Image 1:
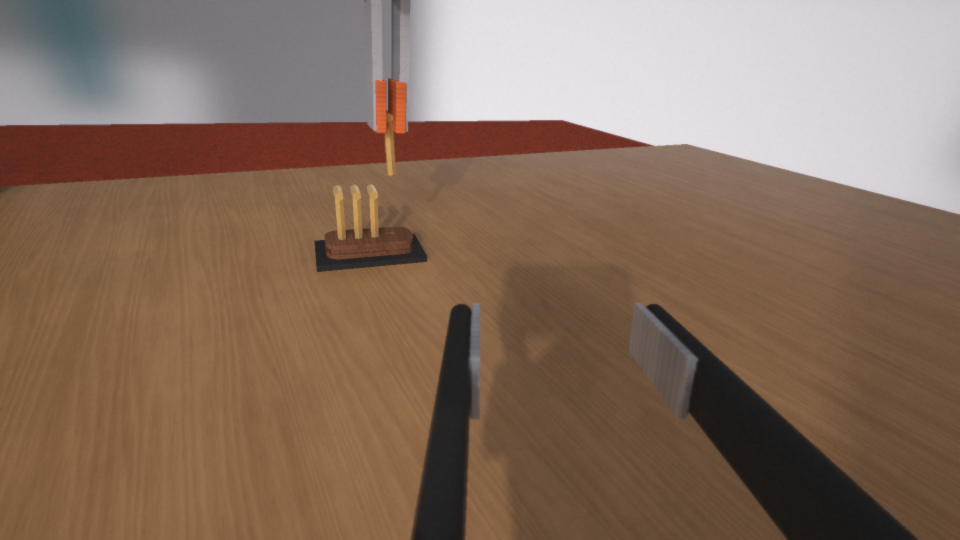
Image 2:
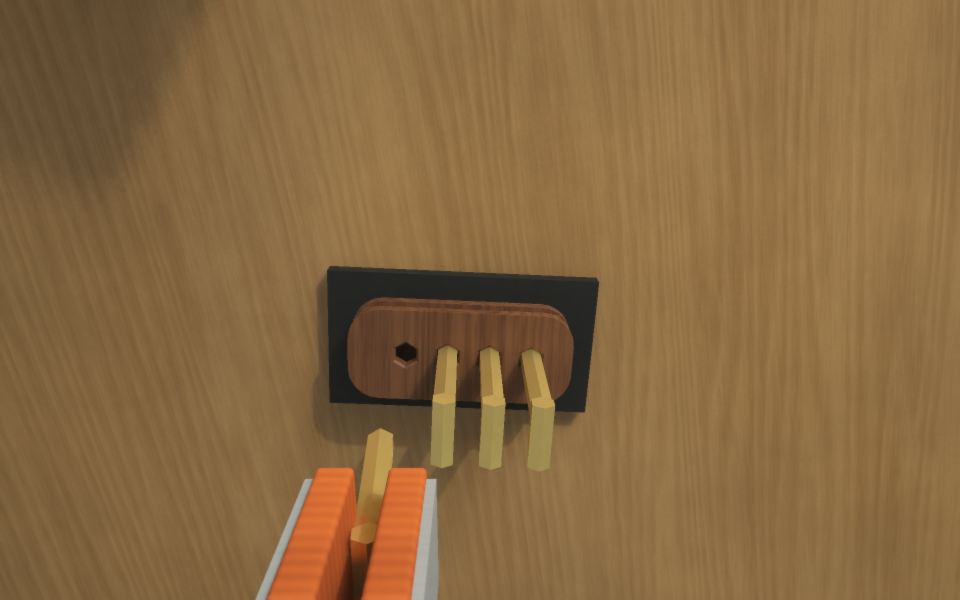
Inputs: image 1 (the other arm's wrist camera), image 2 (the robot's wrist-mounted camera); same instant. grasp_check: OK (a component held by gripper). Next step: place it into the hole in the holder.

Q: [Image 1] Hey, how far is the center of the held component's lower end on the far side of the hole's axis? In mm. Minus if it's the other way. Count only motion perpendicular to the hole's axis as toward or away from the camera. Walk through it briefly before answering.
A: Image 1: tip at (391,174), hole at (390,234)
Image 2: tip at (380,440), hole at (405,355)
Let g be the gap along the axis, d the offset away from image 1's camera, and s the offset to the right in image 1
s ≈ 1.4 mm
In image 1 it looks 41.4 mm out along the axis: 0.91 g + 0.41 d = 41.4
In image 2 it looks 18.8 mm out along the axis: 0.4 g + 0.92 d = 18.8
Solving: g = 45.1 mm, d = 0.8 mm
Answer: 0.8
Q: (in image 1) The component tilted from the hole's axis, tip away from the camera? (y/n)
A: yes
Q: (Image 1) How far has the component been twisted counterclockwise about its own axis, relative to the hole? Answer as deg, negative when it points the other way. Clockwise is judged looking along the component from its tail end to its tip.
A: 3
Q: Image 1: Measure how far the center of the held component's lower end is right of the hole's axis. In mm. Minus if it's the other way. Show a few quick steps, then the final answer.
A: Tip at (391,174), hole at (390,234)
Gap along the axis ≈ 45.0 mm
Pushed straight in, it lands at (392,233)
Its miss has a component of 1.9 px right
Scale that way ≈ 1.37 px/mm
Offset = 1.9 / 1.37 = 1.4 mm
Answer: 1.4
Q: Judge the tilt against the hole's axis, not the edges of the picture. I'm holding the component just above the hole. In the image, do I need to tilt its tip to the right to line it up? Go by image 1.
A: No
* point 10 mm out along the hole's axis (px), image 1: (390,221)
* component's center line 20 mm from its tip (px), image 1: (389,145)
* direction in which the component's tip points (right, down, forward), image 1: [-0.05, 0.83, 0.55]
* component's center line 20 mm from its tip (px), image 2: (375,489)
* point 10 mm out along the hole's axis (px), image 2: (402,370)
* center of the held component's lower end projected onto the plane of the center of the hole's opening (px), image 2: (400,357)
